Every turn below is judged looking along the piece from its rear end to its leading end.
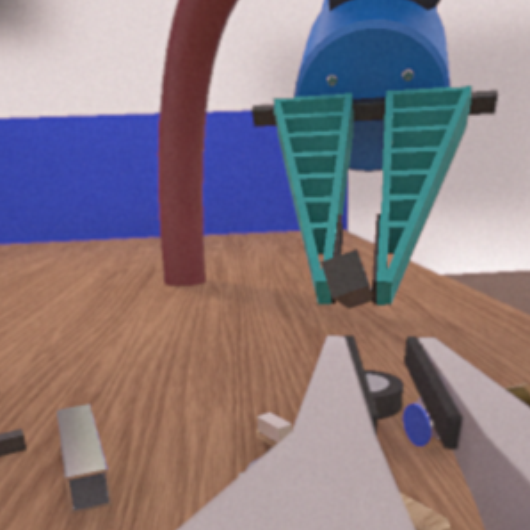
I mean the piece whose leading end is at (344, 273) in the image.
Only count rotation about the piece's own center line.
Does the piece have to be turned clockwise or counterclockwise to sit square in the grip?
Counterclockwise
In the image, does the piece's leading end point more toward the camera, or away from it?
Toward
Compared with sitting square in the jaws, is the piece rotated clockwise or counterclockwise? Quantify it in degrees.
Clockwise, 19°
